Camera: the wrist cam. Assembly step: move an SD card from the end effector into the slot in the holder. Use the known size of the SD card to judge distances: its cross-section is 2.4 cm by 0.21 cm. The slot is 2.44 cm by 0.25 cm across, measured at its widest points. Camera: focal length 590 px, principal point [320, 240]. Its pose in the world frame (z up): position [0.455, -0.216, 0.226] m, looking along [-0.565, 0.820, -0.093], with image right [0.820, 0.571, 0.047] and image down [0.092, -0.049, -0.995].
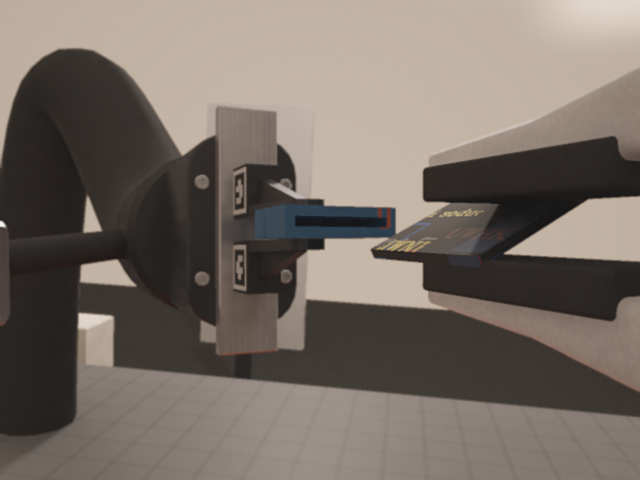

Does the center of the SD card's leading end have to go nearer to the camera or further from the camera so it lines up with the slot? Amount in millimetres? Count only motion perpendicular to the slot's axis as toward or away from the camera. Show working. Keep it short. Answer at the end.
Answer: Leading end at [418, 226], slot at [342, 221]
Gap along the axis ≈ 26.2 mm
Pushed straight in, it lands at [358, 230]
Its miss has a component of 15.1 px further from the camera
Scale that way ≈ 3.72 px/mm
Offset = 15.1 / 3.72 = 4.1 mm
So: 4.1 mm nearer
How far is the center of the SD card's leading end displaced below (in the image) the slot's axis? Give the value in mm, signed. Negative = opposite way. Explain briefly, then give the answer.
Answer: Leading end at [418, 226], slot at [342, 221]
Gap along the axis ≈ 26.2 mm
Pushed straight in, it lands at [358, 230]
Its miss has a component of 9.7 px toward the bottom of the picture
Scale that way ≈ 4.16 px/mm
Offset = 9.7 / 4.16 = 2.3 mm
So: 2.3
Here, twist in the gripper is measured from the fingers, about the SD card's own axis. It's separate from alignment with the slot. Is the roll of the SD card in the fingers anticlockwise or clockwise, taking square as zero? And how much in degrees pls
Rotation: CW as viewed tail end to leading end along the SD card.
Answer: 26° anticlockwise
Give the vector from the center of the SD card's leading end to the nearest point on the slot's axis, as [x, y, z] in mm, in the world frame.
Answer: [-2.4, -3.5, 2.0]
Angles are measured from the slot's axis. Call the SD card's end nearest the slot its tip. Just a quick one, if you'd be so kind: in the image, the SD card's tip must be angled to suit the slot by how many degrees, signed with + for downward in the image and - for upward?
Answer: +2°
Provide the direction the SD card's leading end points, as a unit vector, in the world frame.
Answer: [-0.85, 0.52, -0.09]
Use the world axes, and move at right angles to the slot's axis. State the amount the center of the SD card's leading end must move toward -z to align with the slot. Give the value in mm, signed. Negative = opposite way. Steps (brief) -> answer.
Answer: Move toward the bottom of the picture ≈ -2.3 mm, along [0.14, 0.01, -0.99]
Move further from the camera ≈ -4.0 mm, along [0.51, 0.85, 0.08]
z: -2.3 × -0.99 + -4.0 × 0.08 = 2.0 mm
So: -2.0
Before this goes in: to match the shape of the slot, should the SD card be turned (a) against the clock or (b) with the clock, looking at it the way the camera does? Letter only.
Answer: b
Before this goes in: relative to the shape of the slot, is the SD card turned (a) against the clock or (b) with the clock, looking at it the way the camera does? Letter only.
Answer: a
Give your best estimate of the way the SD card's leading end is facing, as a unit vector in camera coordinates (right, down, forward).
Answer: [-0.41, -0.02, 0.91]
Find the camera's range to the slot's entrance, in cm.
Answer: 14.1 cm
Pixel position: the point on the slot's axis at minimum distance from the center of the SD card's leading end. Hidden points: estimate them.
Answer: [400, 216]
